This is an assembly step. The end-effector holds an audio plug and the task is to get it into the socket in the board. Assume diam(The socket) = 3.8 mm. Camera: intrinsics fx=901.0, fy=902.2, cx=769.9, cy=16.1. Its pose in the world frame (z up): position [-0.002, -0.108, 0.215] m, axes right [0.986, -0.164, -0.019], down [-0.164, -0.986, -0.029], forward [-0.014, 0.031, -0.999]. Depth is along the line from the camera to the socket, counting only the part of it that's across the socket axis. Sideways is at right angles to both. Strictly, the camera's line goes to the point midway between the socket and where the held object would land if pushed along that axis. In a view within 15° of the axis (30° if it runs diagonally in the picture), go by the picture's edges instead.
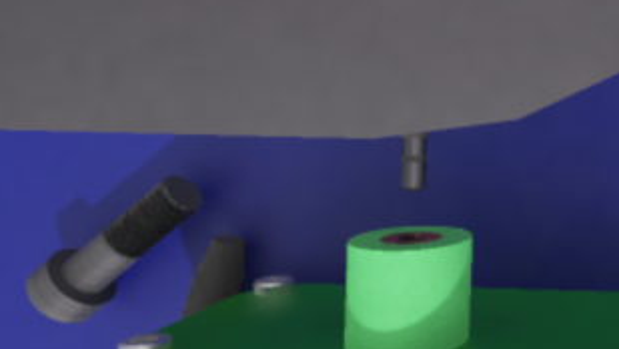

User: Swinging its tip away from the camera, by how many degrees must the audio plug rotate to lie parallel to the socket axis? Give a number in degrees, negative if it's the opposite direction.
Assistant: 0
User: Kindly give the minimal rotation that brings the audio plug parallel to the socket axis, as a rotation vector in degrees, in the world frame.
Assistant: [0, 0, 0]
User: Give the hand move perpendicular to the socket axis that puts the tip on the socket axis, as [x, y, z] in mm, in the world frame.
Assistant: [0.0, 0.0, 0.0]
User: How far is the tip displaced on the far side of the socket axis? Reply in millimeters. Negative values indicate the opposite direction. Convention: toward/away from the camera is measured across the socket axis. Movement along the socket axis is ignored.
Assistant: 0.0
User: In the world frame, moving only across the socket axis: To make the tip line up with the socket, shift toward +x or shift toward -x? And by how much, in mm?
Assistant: 0.0 mm
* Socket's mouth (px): [411, 238]
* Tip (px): [413, 189]
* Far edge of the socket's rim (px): [411, 235]
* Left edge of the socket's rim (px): [397, 238]
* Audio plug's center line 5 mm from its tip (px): [414, 155]
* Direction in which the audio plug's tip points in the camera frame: [-0.02, 1.00, -0.03]
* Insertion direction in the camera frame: [-0.02, 1.00, -0.03]
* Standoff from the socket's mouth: 7.1 mm
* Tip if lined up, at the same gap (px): [413, 189]
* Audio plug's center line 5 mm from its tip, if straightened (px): [414, 155]
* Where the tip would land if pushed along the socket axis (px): [411, 238]
